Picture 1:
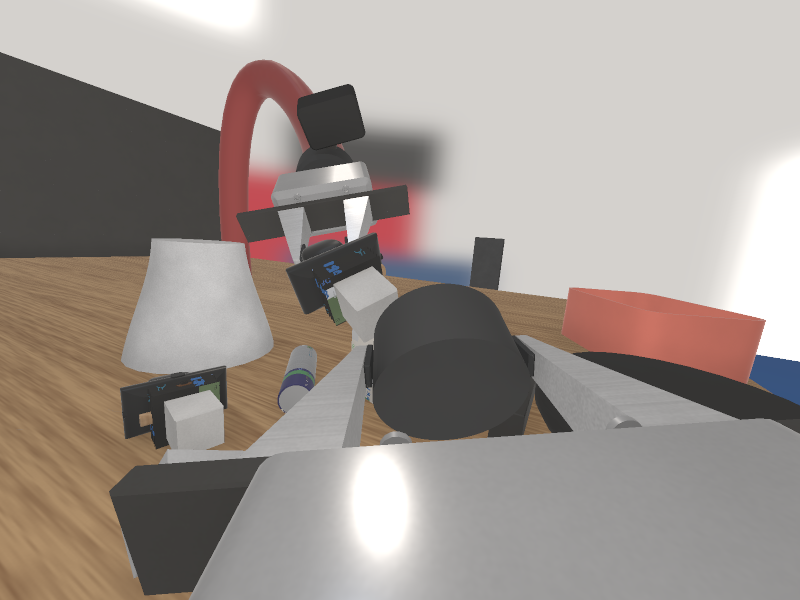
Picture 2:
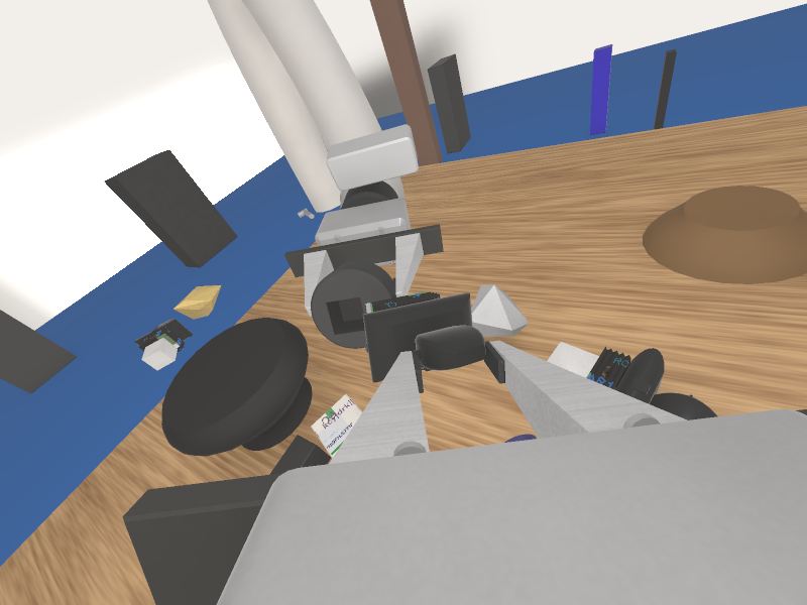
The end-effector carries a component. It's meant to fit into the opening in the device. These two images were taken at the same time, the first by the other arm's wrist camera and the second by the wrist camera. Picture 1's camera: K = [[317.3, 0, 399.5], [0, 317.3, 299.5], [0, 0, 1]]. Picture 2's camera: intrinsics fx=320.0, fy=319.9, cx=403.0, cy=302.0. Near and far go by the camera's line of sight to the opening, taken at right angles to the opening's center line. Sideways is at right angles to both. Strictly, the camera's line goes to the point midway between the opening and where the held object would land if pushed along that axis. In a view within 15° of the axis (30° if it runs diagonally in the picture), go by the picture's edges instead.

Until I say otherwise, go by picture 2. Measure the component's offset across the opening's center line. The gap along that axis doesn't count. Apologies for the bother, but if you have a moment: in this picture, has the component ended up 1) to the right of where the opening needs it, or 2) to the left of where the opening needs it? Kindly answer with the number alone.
1
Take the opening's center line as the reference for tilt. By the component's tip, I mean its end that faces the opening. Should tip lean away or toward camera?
toward
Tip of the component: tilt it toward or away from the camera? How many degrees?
Toward, 23°
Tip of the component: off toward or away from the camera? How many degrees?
Away, 23°
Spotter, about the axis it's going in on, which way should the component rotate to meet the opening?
Counterclockwise
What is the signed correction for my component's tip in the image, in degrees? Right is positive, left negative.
21°
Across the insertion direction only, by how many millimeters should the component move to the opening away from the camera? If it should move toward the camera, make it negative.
+16 mm
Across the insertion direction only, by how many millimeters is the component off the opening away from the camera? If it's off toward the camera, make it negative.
-16 mm
